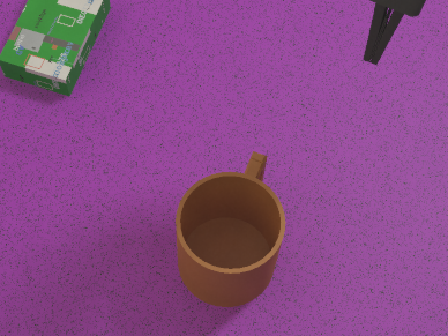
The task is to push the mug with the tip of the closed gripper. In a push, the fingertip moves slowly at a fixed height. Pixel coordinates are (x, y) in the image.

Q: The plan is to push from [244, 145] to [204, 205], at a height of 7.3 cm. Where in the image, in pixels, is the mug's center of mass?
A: [230, 238]

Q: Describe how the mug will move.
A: It slides, and turns counterclockwise by about 30° (seen from above).
